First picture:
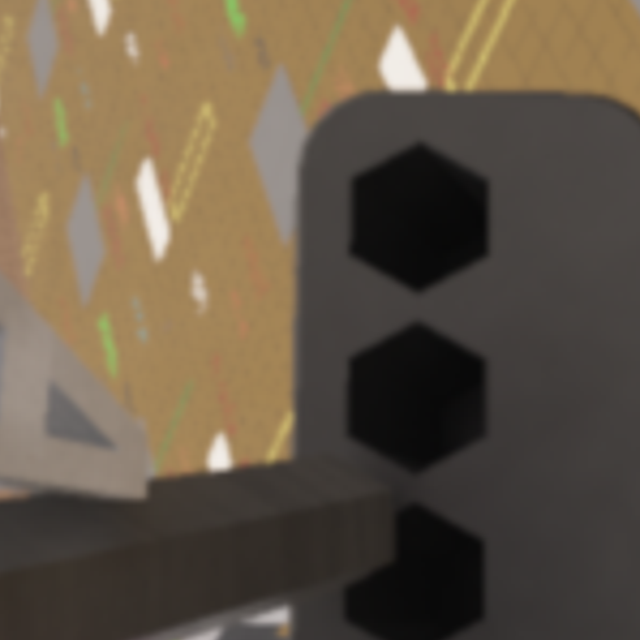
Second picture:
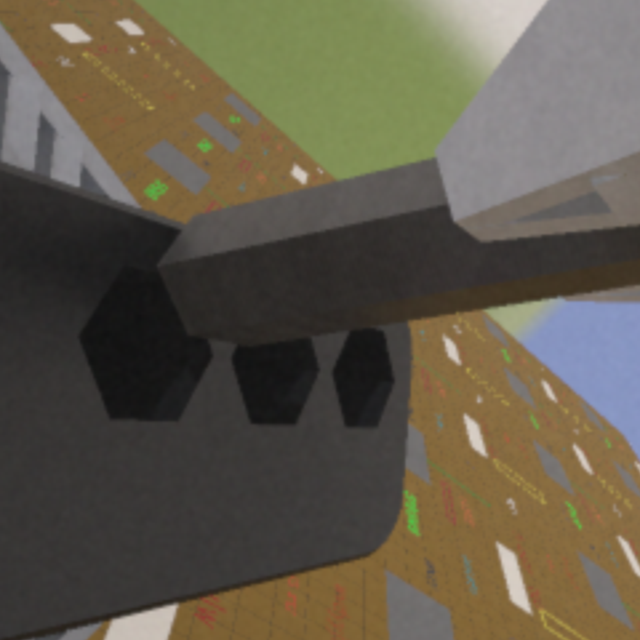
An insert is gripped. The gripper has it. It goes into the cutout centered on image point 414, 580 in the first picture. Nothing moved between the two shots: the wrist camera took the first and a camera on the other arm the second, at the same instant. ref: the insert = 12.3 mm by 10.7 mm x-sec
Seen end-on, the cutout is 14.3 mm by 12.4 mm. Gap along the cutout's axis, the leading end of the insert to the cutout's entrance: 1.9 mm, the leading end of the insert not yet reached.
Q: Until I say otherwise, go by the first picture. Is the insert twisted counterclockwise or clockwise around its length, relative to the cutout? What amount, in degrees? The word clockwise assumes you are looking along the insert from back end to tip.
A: clockwise, 2.8°

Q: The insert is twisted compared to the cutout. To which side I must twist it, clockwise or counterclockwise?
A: Counterclockwise

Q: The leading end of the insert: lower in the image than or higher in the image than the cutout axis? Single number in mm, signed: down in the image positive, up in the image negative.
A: -3.8

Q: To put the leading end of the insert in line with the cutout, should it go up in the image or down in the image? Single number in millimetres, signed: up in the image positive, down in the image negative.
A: -3.8

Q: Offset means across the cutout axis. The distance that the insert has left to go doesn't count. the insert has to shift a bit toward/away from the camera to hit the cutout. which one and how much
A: toward, 7.2 mm

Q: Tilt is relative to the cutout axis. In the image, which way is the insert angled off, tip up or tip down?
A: Tip up

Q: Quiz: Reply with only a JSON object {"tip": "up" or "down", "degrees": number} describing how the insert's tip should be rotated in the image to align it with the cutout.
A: {"tip": "down", "degrees": 13.0}

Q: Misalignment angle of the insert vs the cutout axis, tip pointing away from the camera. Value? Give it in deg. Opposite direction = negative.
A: -4.7
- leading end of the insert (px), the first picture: [333, 522]
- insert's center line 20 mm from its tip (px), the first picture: [192, 555]
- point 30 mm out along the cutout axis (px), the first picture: [260, 560]
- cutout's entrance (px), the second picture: [152, 346]
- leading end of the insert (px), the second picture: [221, 282]
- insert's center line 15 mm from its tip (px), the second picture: [352, 256]
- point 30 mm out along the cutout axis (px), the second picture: [490, 356]
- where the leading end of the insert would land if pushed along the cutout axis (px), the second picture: [202, 282]
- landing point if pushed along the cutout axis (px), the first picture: [342, 524]

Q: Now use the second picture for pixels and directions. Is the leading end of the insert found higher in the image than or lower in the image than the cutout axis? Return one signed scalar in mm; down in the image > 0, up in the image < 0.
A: -5.7
